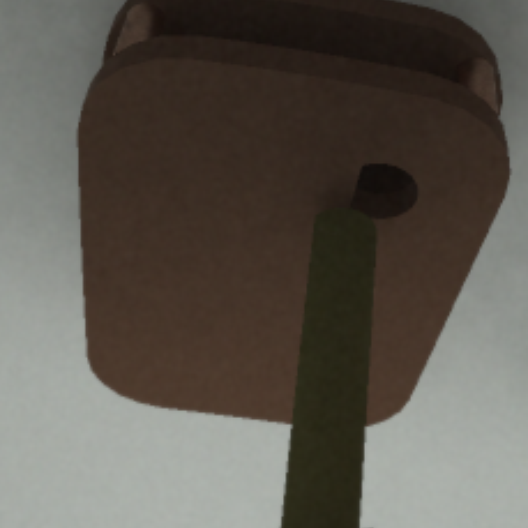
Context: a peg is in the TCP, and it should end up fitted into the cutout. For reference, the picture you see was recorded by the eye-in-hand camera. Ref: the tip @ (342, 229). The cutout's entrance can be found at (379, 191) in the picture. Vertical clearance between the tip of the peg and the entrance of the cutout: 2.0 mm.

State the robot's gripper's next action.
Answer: Roll the peg 28.1 degrees clockwise, as seen from its rear end. Shift the peg 4.3 mm to the right and 5.2 mm toward the viewer. Then guide it straight in.
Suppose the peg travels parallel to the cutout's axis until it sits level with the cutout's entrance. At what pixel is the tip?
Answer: (343, 219)
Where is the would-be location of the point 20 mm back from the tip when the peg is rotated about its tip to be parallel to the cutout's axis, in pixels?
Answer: (334, 354)
